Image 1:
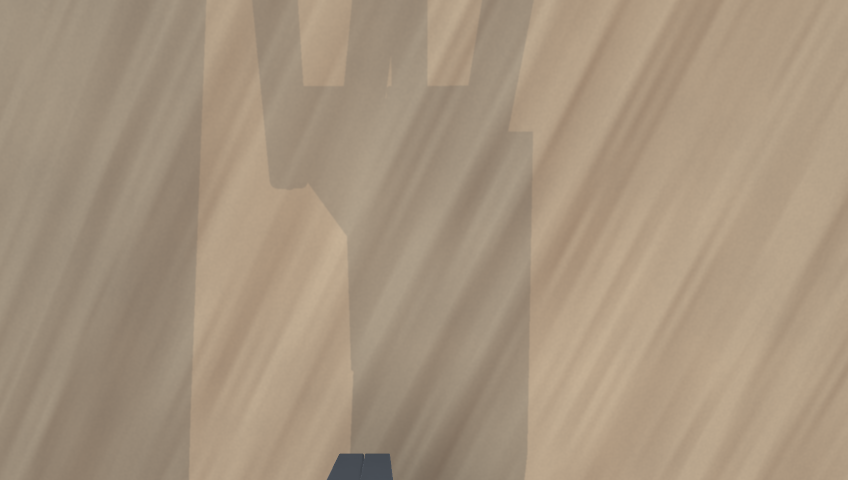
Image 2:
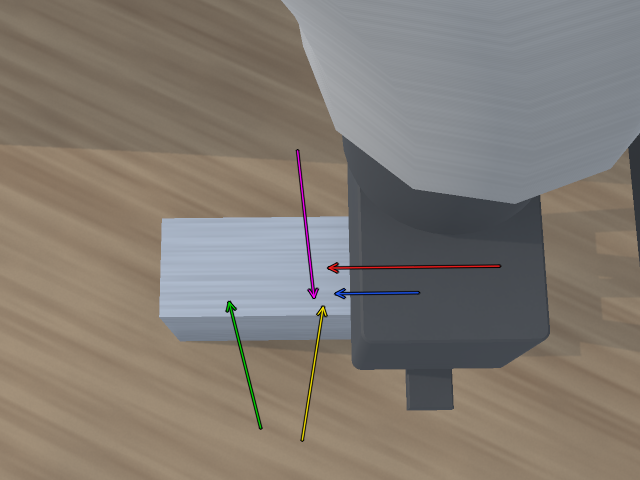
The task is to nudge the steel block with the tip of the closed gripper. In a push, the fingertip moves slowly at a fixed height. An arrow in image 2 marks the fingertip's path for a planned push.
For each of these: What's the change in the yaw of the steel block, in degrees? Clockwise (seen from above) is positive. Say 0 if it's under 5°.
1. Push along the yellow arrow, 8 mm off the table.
-47
